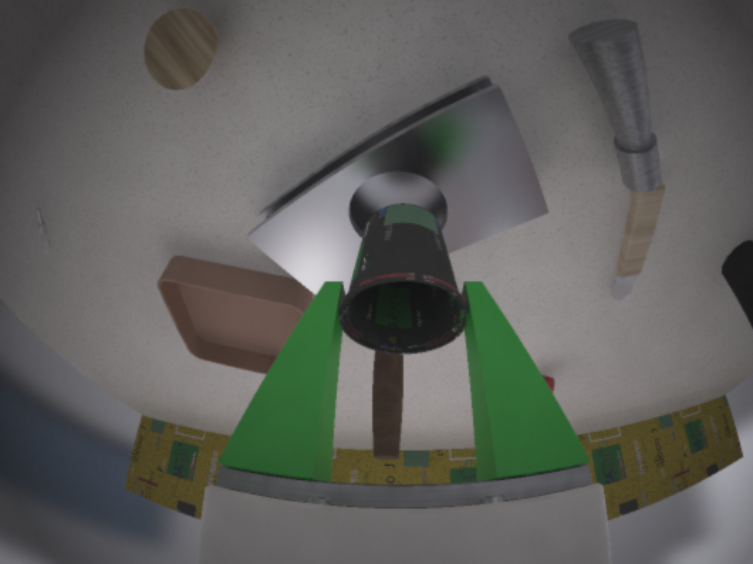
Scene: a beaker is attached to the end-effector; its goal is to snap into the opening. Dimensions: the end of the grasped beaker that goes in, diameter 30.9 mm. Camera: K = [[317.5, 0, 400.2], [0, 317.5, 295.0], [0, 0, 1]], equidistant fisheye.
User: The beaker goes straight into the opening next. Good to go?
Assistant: Yes. It's lined up and straight, so push it straight in.

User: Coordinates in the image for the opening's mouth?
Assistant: (398, 214)

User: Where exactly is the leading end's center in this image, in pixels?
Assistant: (403, 235)

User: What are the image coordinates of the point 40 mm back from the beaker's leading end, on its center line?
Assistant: (403, 316)

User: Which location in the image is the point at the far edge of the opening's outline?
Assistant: (398, 251)

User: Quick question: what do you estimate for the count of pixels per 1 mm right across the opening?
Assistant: 2.3

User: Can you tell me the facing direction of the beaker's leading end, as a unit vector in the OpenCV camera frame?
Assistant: [0.00, -0.77, 0.63]

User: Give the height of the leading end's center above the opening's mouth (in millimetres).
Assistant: 16.0 mm

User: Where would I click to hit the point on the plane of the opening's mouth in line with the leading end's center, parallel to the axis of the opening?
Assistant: (403, 211)

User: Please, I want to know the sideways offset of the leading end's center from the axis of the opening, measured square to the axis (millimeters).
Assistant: 2.7 mm
